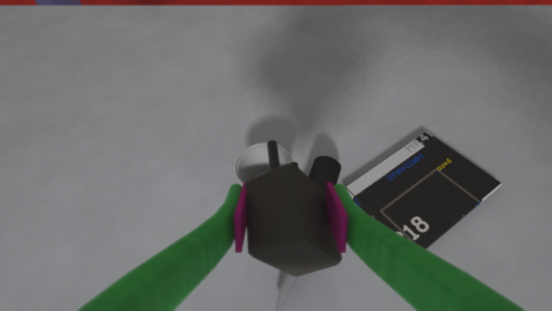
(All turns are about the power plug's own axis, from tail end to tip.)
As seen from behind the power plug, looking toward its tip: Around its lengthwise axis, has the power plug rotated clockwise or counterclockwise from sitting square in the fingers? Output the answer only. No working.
counterclockwise
